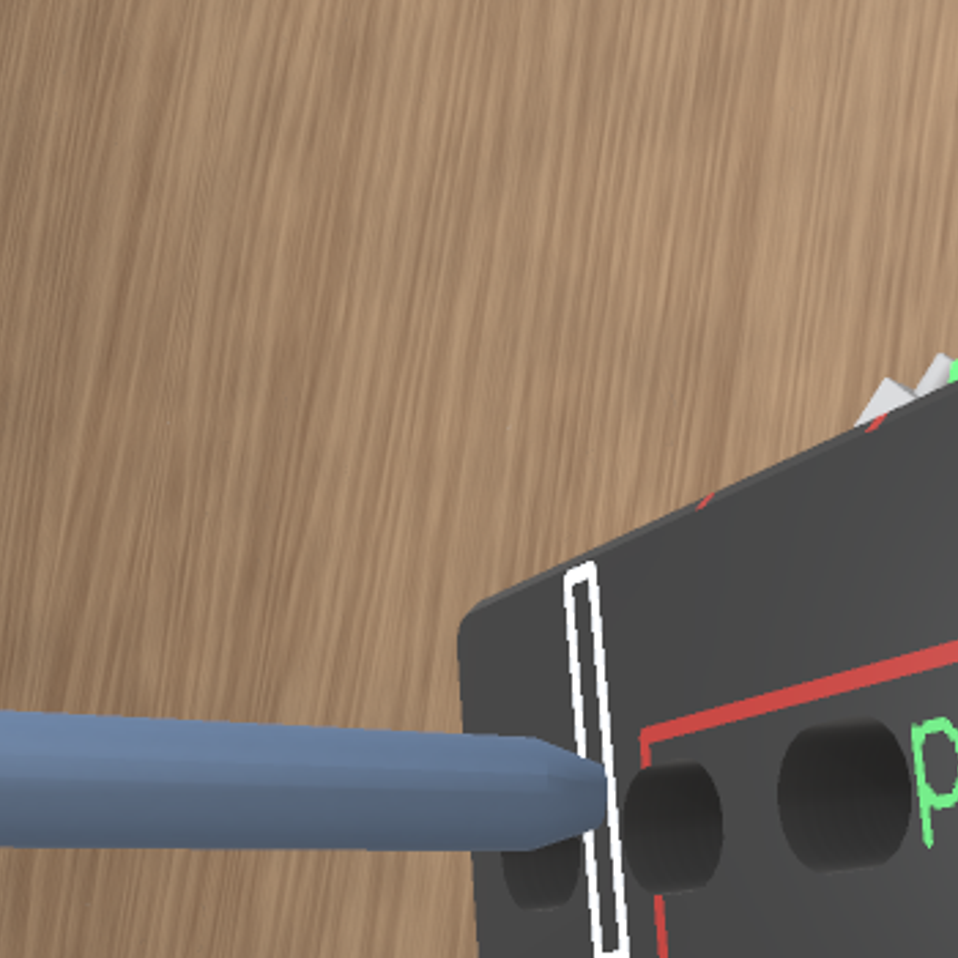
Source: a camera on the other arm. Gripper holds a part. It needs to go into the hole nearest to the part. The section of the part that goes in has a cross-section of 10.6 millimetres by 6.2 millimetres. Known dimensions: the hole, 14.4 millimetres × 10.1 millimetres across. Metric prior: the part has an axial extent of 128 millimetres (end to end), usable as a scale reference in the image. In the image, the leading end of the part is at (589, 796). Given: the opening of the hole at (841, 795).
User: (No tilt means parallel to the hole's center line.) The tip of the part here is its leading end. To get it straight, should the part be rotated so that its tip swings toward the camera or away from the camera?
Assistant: Away from the camera
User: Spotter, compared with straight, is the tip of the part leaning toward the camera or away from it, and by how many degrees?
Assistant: Toward the camera, 11°
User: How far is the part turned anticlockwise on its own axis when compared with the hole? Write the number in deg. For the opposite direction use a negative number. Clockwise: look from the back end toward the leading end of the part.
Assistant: -6
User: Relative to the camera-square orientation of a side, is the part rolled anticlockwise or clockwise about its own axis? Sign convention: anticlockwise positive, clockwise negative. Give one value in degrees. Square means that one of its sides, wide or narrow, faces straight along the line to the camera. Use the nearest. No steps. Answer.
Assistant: +1
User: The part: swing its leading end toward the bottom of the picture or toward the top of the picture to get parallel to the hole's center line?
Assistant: Up
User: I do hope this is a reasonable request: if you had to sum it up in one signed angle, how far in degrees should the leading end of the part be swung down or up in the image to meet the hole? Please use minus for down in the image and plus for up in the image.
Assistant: +7°
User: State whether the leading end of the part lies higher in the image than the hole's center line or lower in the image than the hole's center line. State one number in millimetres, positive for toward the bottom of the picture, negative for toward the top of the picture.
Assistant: -1.3
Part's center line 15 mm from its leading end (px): (305, 788)
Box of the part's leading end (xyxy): [572, 763, 607, 829]
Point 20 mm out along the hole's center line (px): (564, 822)
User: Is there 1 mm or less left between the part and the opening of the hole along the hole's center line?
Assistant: No
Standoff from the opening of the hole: 18.4 mm
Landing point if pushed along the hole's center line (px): (840, 775)
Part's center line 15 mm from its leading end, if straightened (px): (318, 819)
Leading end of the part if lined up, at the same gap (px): (589, 819)
